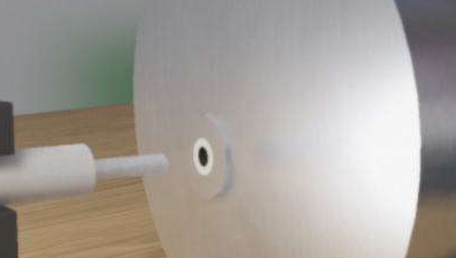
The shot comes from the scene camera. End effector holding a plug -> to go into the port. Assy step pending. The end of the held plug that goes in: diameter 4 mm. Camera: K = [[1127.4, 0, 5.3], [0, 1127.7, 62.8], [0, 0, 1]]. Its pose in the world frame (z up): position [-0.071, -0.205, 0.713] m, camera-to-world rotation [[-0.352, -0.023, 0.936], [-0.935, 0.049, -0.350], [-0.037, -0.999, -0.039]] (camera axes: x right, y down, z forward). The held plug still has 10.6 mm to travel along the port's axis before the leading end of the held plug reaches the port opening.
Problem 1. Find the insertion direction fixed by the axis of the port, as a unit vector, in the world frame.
[0.00, -1.00, 0.00]
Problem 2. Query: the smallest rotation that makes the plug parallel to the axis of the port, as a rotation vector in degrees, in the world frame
[0, 0, 0]
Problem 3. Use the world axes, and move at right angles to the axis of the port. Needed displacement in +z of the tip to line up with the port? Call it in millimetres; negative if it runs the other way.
0
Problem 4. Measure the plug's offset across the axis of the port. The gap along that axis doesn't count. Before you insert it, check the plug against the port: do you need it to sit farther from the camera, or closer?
Farther
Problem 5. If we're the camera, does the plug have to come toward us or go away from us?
away from us
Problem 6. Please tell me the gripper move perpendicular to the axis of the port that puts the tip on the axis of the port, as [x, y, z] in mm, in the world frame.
[2.7, 0.0, 0.3]
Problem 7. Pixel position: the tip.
(164, 163)
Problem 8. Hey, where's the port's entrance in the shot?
(203, 156)
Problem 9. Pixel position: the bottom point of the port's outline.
(204, 167)
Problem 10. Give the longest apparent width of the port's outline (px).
21
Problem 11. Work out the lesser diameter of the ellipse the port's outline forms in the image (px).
11
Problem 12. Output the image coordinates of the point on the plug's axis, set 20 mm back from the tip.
(75, 171)
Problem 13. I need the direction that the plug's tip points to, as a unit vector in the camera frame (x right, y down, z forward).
[0.94, -0.05, 0.35]
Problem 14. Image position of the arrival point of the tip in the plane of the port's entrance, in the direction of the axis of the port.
(210, 159)
